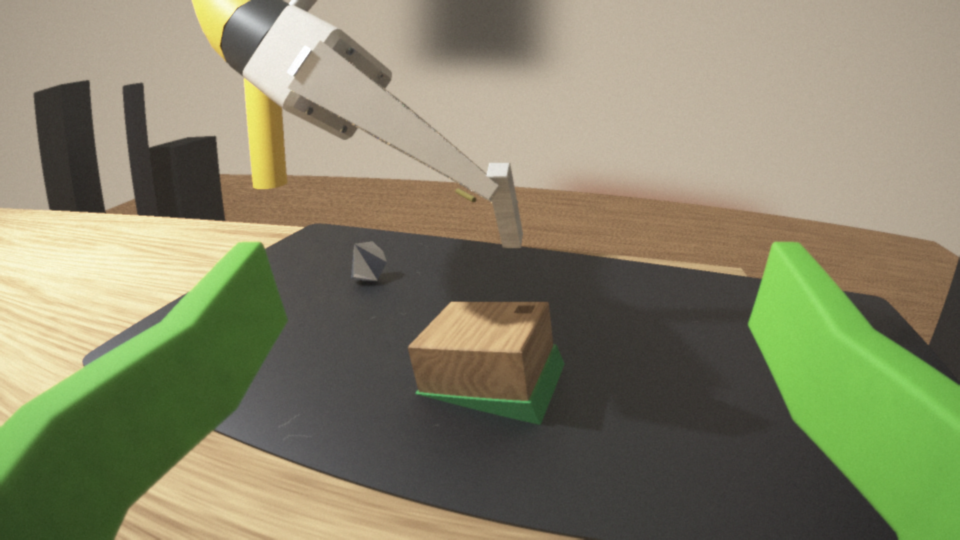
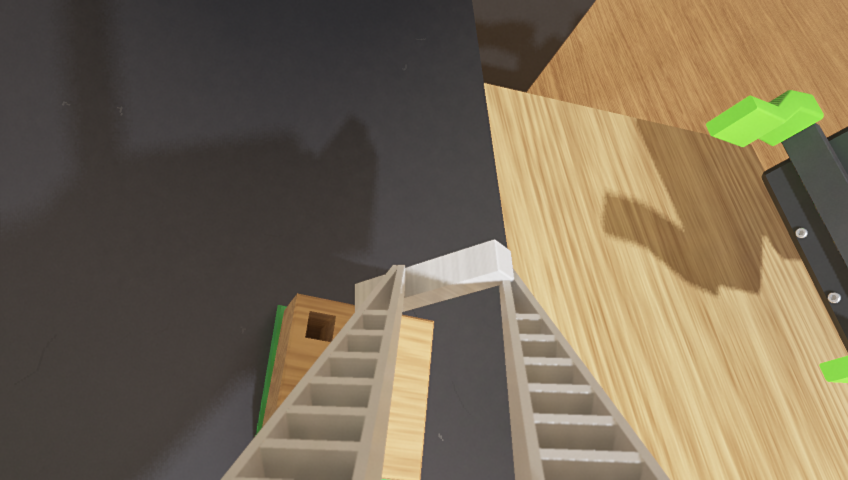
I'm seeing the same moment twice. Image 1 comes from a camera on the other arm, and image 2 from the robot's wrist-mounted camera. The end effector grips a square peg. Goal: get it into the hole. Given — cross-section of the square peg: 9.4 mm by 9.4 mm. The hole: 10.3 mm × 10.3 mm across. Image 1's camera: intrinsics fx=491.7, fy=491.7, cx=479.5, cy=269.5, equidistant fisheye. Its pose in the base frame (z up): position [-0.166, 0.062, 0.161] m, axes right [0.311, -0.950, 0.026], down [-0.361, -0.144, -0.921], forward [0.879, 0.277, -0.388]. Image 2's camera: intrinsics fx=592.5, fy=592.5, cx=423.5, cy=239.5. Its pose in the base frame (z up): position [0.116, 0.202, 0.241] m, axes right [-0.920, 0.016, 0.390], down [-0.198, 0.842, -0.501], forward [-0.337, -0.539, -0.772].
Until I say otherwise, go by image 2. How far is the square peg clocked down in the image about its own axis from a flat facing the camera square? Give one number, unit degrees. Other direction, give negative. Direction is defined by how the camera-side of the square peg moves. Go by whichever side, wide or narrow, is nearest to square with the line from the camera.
-26
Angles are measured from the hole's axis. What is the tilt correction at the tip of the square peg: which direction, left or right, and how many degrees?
Right, 34°
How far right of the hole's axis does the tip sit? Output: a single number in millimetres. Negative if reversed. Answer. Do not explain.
4
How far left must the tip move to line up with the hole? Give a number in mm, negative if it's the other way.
4
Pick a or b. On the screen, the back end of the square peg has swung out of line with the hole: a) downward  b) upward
b
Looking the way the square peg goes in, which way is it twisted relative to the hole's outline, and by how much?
Counterclockwise, 4°
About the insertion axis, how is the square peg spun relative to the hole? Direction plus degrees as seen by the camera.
CCW 4°
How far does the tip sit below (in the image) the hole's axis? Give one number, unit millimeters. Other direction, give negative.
0
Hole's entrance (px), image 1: [524, 309]
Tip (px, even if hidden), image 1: [513, 241]
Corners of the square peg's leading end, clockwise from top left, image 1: [506, 234], [522, 234], [520, 248], [503, 247]
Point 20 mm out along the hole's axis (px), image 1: [520, 275]
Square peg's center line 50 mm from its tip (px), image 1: [498, 169]
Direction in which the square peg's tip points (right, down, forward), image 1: [0.18, 0.58, 0.79]
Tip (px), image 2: [363, 302]
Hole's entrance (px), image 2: [320, 326]
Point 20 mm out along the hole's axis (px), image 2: [334, 314]
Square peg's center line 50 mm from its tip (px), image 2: [504, 260]
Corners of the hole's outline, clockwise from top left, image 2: [309, 310], [336, 315], [332, 342], [304, 337]
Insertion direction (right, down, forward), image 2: [-0.38, 0.33, 0.86]
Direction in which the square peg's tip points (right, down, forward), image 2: [-0.83, 0.28, 0.48]
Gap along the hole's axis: 41 mm
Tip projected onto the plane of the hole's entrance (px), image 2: [332, 328]
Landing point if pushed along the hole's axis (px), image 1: [522, 312]
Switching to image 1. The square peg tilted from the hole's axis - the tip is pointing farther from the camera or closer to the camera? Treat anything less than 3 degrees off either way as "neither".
Farther
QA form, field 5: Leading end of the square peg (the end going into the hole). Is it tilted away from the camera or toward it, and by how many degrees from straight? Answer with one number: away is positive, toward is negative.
34°
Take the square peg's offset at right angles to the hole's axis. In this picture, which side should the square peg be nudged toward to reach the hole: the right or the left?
It should be nudged toward the right.
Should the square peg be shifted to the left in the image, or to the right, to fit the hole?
It should be shifted to the right.
